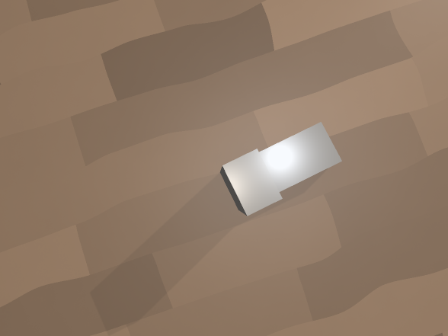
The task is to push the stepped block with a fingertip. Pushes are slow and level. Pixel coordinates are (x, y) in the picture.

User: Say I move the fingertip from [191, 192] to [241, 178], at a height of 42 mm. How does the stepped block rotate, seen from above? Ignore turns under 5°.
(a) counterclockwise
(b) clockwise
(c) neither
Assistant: c
